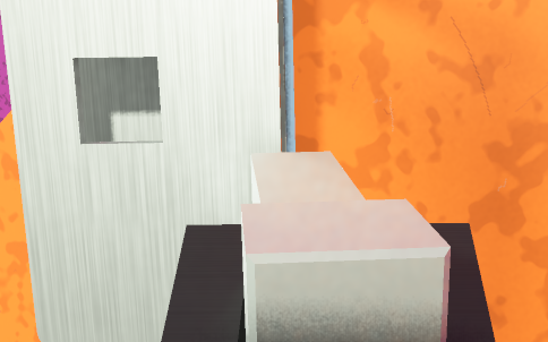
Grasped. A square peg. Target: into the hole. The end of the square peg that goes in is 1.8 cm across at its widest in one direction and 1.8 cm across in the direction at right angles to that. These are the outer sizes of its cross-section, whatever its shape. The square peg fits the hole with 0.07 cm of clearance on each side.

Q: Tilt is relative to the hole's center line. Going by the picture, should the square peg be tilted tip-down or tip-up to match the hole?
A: tip-down
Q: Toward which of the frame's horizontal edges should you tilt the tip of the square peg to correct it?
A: Toward the bottom edge
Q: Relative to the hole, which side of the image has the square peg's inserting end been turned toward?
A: Left
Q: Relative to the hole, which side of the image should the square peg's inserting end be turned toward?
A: Right
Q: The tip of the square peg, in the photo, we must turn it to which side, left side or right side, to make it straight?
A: right
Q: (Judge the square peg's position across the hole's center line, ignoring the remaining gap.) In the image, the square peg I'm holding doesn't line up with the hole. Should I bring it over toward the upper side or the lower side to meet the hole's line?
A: upper
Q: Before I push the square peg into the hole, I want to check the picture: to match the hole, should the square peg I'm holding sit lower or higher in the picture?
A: higher
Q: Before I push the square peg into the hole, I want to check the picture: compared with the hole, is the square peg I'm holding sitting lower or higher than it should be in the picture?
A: lower
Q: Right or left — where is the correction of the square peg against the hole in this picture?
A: Left
